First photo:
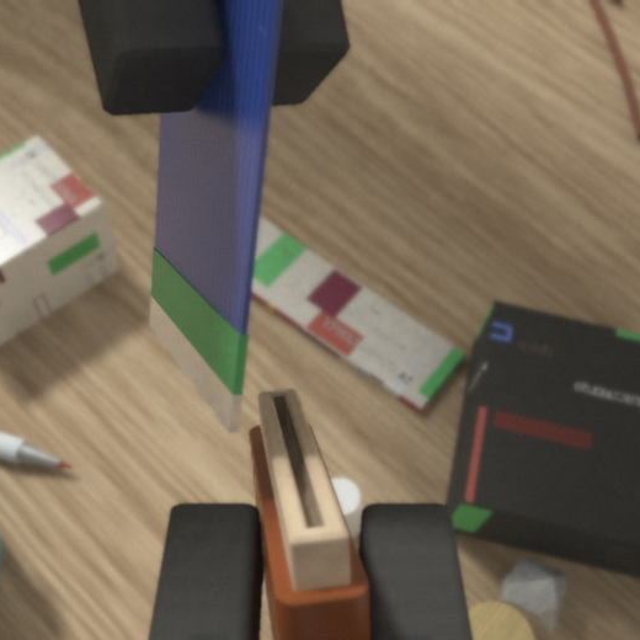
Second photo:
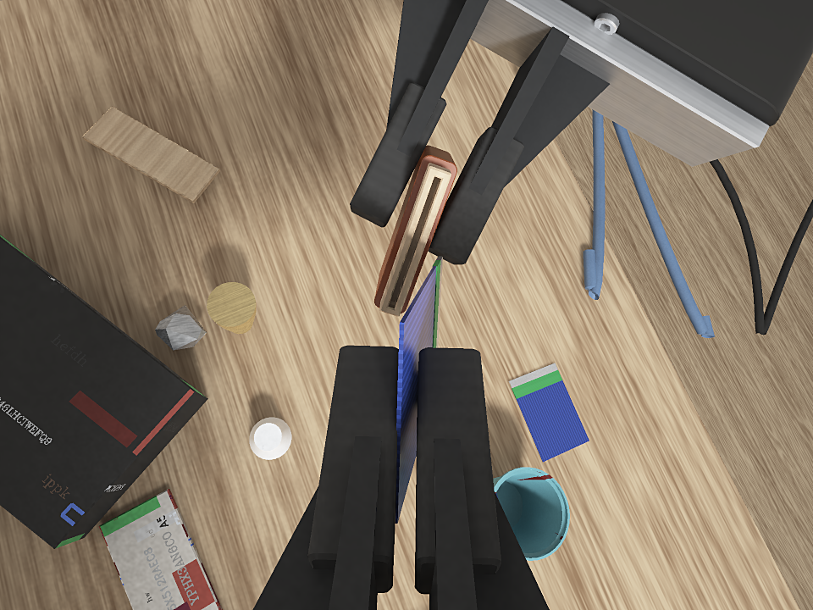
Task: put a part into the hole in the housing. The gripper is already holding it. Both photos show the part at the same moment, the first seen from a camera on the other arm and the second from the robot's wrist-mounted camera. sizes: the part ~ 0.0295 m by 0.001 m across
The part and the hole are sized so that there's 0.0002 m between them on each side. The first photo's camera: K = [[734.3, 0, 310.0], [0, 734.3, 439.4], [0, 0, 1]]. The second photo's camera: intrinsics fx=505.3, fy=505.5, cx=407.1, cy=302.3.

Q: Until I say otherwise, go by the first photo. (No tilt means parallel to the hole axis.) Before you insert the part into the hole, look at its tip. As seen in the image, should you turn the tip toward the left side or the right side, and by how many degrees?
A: The right side, 11 degrees
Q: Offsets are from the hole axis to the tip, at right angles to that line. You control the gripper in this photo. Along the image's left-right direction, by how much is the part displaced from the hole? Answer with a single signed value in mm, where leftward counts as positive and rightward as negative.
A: +10 mm
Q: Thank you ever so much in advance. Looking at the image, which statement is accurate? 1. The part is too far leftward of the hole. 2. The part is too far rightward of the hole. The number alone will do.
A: 1
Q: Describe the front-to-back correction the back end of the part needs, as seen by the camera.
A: Leaning away from the camera
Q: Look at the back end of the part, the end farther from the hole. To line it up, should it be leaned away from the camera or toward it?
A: Away
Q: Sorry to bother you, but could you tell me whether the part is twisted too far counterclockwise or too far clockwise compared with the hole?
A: Counterclockwise
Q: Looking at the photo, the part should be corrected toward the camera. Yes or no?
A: Yes
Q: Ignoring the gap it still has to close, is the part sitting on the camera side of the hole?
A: No
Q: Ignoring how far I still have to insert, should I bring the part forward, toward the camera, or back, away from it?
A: I should bring it forward.
